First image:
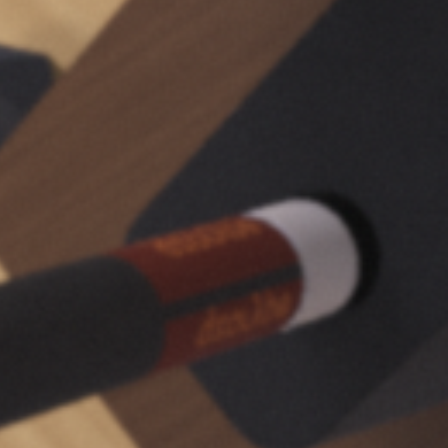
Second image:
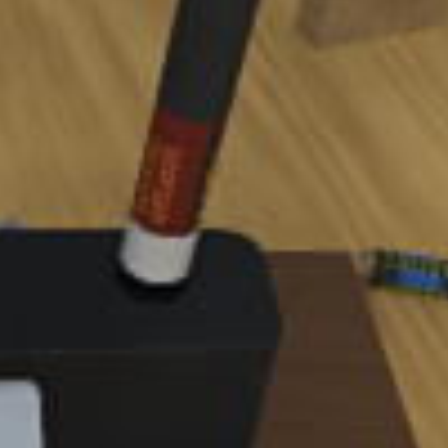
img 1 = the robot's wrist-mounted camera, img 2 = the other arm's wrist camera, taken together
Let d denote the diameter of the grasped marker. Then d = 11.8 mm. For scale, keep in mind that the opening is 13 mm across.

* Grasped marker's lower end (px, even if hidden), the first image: (309, 256)
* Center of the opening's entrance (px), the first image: (321, 252)
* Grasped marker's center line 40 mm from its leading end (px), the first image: (64, 333)
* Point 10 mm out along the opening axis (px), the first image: (272, 262)
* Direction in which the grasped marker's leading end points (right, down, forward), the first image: [0.72, -0.10, 0.68]
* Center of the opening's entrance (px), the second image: (152, 277)
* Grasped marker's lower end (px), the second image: (153, 264)
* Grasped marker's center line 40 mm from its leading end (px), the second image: (202, 65)
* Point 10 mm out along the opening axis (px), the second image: (158, 233)
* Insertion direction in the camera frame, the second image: [-0.09, 0.72, 0.69]
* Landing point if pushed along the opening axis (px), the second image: (152, 276)
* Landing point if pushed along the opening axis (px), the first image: (323, 254)
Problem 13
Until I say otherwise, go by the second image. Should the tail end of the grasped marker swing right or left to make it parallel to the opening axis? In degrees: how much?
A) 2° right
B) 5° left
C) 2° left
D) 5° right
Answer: B
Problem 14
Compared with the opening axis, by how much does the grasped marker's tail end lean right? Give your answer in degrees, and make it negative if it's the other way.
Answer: 5
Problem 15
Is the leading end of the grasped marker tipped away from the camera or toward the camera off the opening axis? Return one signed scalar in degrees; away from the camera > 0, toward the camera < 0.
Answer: -2
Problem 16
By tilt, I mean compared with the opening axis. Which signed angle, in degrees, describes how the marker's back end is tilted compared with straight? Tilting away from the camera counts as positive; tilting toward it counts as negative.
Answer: +2°
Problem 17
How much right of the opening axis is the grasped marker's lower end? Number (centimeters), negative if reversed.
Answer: -0.01
